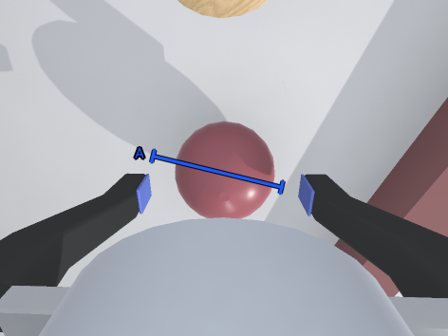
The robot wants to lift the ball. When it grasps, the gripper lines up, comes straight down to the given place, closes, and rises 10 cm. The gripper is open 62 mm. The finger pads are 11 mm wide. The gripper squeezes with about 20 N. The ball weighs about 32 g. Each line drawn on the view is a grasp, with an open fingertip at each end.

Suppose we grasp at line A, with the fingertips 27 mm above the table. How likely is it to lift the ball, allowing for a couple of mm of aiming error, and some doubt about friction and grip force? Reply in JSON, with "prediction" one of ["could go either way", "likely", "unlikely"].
{"prediction": "likely"}
